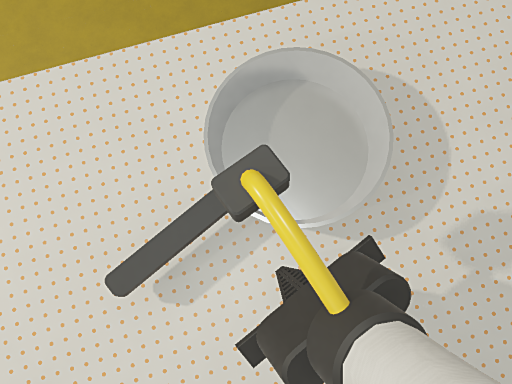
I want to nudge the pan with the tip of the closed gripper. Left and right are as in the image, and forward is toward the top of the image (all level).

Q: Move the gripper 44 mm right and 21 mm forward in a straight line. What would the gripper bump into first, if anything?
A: Nothing
